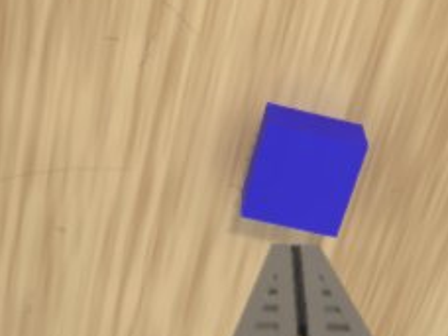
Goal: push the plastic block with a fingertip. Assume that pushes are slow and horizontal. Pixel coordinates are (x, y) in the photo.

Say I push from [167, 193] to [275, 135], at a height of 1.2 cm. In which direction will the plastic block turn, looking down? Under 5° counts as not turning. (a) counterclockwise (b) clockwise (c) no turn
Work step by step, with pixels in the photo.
In the photo, it goes mostly right.
The center of mass is at [302, 170].
The push's line passes above the center of mass.
Pushing right, above the center of mass, turns it clockwise.
Answer: b
